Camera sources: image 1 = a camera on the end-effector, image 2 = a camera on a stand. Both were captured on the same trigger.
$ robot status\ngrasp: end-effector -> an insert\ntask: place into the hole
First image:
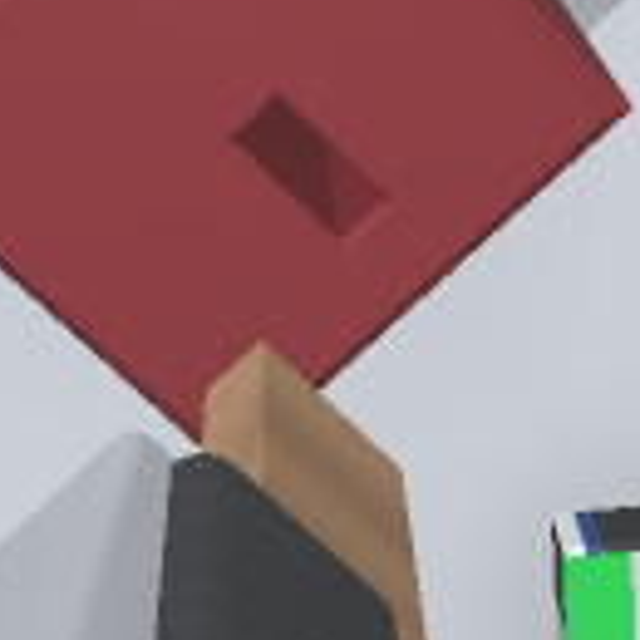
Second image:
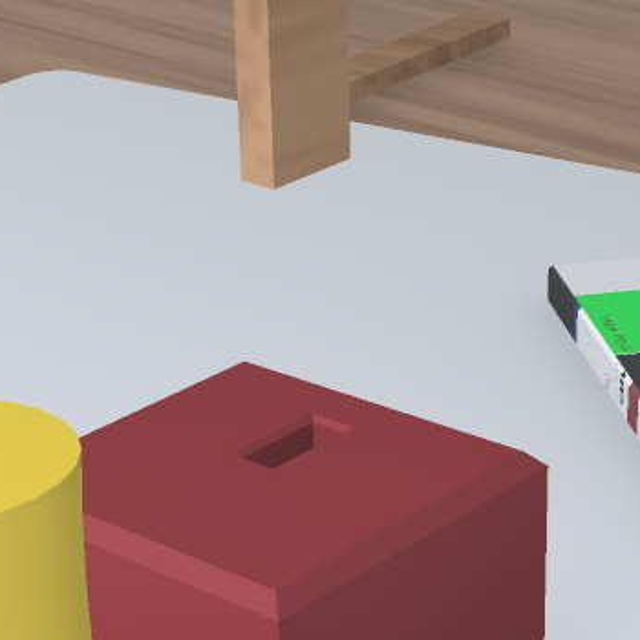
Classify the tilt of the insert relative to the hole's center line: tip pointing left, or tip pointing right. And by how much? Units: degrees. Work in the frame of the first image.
1° right
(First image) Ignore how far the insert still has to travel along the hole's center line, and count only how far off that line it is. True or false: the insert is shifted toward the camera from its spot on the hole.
False
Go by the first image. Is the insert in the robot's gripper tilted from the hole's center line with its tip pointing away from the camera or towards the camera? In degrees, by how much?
0°
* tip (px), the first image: [304, 430]
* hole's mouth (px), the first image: [309, 174]
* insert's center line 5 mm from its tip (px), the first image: [307, 491]
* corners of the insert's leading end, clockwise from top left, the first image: [205, 390], [262, 340], [402, 469], [346, 518]
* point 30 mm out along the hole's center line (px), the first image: [337, 422]
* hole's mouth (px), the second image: [292, 440]
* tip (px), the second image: [296, 169]
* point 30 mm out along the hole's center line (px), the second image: [280, 149]
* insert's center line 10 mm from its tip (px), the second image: [293, 63]
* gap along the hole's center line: 28.5 mm
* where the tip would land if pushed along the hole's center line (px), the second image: [307, 446]
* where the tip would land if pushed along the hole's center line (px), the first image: [286, 192]
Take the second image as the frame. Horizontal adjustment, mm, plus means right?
-1.4 mm
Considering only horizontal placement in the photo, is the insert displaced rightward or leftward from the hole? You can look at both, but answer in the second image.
It's displaced rightward.
